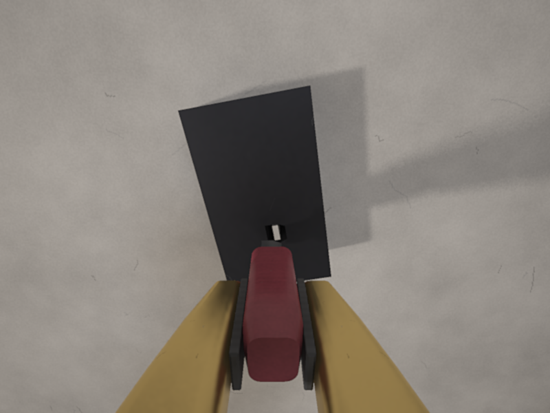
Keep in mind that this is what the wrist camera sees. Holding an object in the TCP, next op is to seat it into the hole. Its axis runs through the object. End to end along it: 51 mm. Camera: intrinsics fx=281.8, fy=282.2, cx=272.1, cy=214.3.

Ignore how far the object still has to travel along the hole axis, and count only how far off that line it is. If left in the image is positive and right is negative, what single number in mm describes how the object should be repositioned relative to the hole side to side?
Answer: -2.0 mm

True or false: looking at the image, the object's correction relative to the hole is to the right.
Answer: True

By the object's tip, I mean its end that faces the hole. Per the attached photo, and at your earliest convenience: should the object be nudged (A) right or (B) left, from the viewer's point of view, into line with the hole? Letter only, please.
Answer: A

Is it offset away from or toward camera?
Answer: Away

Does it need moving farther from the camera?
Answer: No.

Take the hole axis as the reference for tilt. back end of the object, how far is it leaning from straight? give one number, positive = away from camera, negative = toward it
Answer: -4°

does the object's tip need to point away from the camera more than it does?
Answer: no

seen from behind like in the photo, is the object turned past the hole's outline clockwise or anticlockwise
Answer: clockwise
